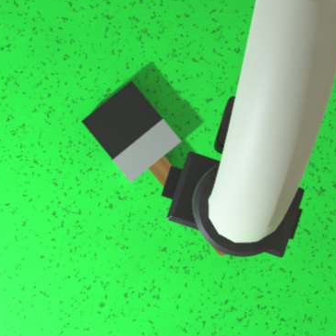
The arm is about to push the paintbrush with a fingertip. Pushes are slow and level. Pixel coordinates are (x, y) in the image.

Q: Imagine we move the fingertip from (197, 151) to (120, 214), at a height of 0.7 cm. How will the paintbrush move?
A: It slides, and turns clockwise by about 45° (seen from above).
